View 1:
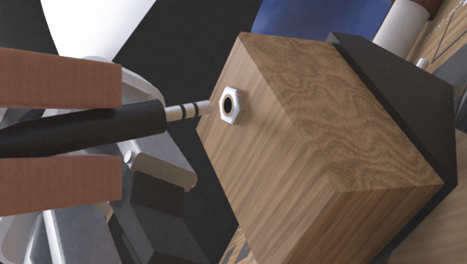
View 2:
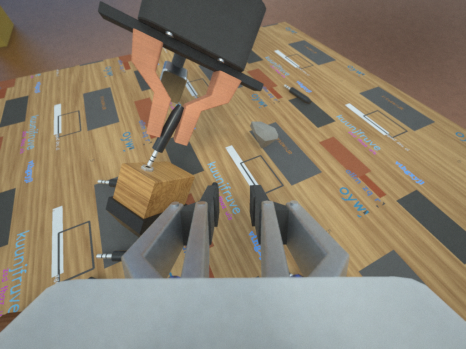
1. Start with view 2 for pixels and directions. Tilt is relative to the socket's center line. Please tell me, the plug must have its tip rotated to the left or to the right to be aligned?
To the right.
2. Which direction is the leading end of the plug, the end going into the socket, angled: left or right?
left
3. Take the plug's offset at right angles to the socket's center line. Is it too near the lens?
Yes
